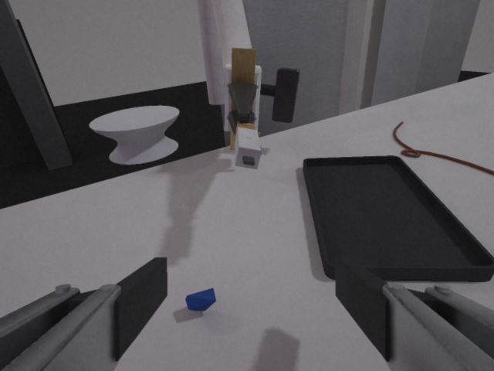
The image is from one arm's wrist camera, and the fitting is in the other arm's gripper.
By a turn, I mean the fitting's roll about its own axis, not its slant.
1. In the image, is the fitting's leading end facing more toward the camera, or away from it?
Toward
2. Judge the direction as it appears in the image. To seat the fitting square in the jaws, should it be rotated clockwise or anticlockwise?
Anticlockwise
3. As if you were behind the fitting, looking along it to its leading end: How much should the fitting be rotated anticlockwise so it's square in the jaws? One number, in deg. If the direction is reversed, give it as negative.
-9
